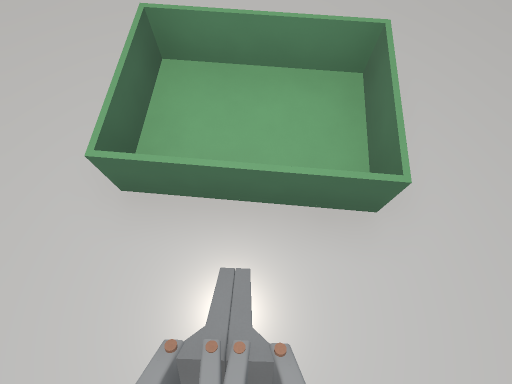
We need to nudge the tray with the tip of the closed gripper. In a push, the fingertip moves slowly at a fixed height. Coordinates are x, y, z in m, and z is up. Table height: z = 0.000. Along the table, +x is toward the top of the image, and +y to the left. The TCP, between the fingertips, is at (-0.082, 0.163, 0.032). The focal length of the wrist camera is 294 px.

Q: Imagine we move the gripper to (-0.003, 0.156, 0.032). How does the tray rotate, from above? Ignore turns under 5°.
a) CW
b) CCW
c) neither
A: c
